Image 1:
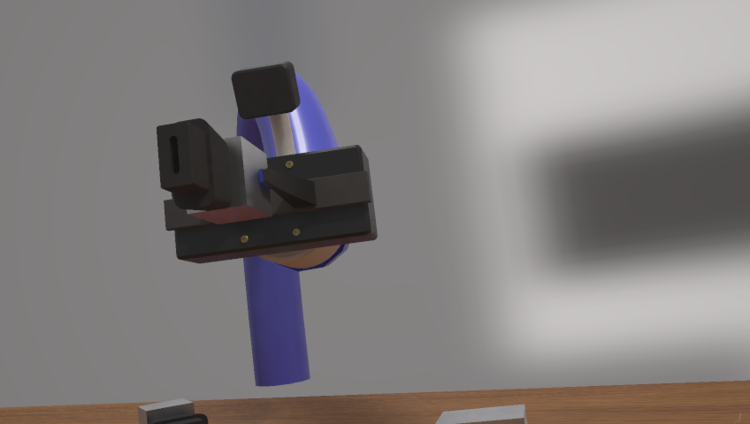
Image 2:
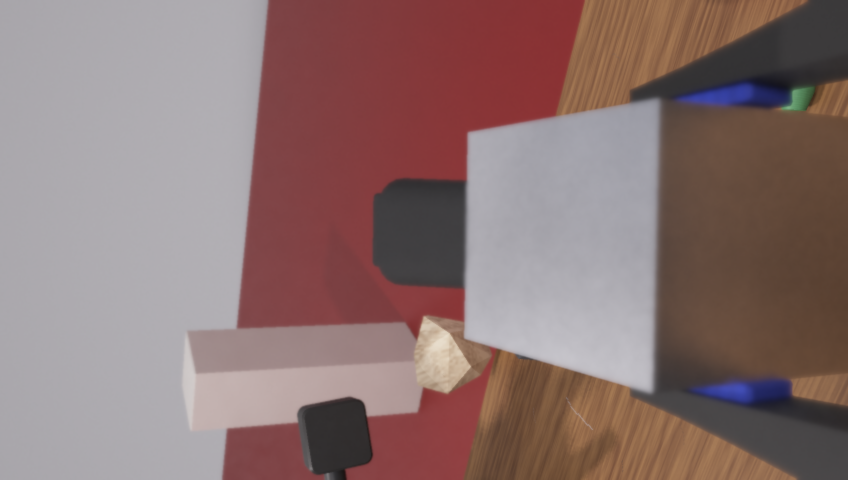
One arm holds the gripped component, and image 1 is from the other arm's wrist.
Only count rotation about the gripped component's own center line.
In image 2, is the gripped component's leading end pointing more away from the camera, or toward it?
Away

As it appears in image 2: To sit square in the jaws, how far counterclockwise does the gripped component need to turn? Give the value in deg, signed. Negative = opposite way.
0

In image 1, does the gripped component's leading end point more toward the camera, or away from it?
Toward
